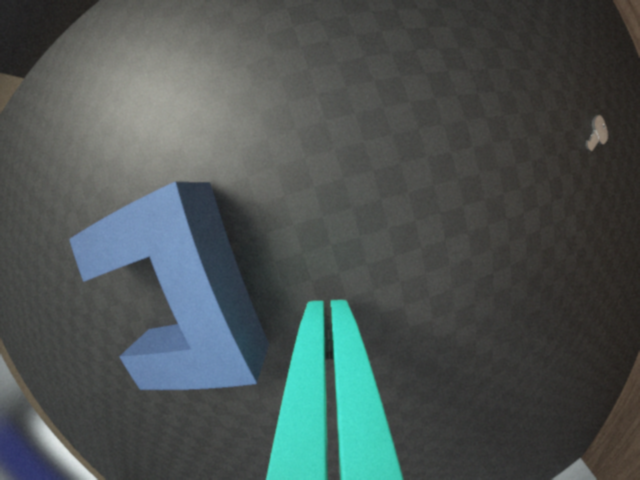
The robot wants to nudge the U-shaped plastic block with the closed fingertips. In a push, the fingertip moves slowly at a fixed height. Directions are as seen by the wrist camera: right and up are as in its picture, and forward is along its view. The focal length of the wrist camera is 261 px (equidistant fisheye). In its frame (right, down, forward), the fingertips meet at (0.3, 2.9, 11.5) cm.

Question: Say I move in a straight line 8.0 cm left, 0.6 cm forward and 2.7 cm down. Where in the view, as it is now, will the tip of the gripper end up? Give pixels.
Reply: (180, 342)

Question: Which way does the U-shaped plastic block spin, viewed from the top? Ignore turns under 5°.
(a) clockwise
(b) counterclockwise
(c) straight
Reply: a

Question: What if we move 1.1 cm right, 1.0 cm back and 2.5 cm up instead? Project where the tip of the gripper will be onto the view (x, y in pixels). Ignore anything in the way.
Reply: (355, 250)

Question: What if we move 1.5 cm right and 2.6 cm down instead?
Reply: (358, 356)
